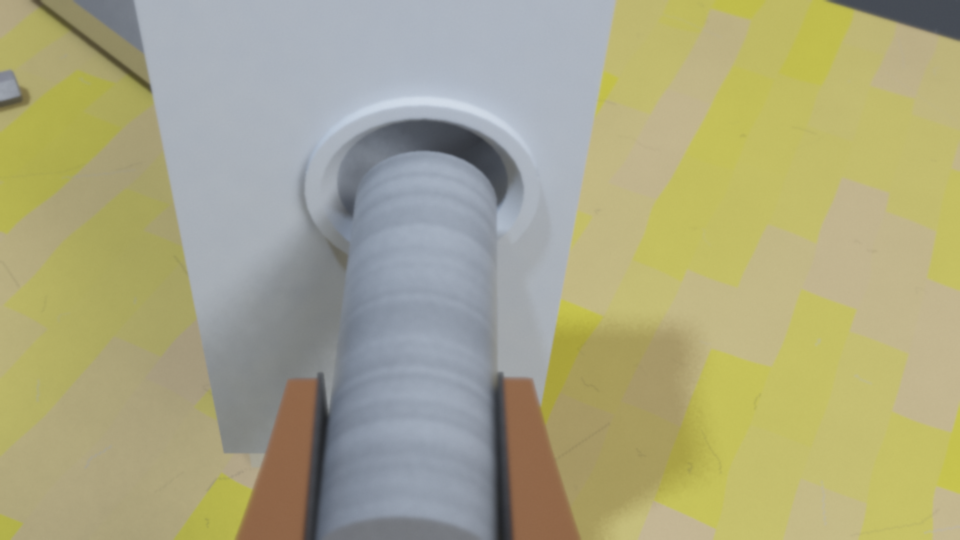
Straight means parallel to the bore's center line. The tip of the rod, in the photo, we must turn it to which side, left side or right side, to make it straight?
left
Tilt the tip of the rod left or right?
Left
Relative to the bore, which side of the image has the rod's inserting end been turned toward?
Right
